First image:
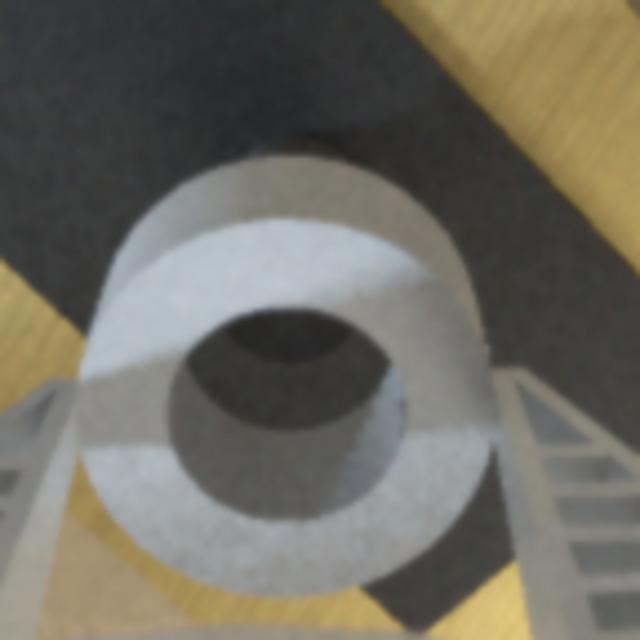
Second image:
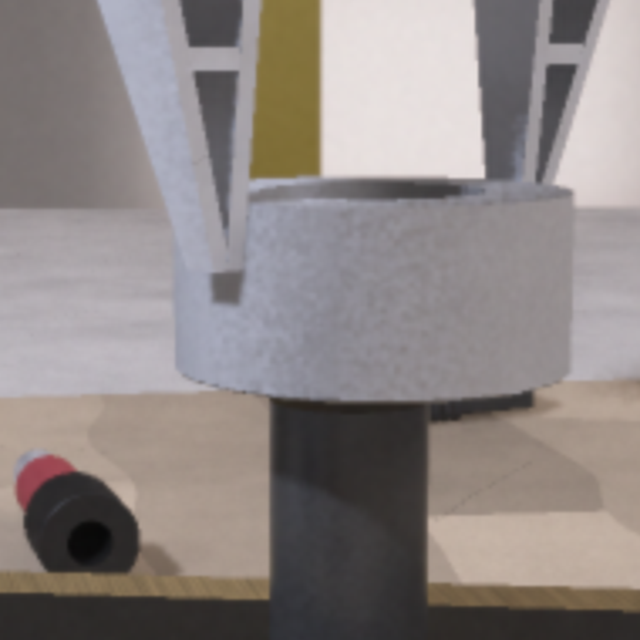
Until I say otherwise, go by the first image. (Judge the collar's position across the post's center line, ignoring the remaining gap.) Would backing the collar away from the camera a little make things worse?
Yes
